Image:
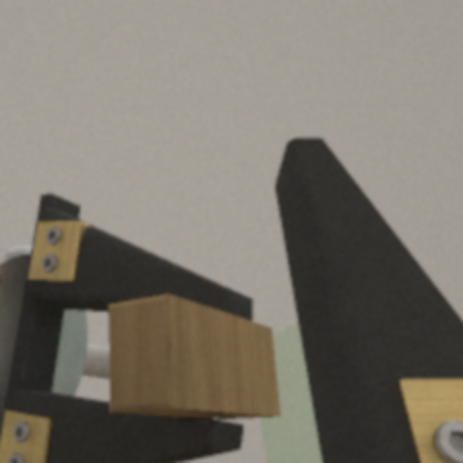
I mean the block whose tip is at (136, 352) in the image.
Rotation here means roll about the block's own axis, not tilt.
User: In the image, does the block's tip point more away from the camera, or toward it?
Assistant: Toward

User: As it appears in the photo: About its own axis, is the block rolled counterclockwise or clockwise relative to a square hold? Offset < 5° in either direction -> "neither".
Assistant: Counterclockwise

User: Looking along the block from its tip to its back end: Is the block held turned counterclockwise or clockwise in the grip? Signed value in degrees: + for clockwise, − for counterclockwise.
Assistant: -11

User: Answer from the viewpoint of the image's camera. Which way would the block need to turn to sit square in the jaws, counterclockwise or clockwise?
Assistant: Clockwise
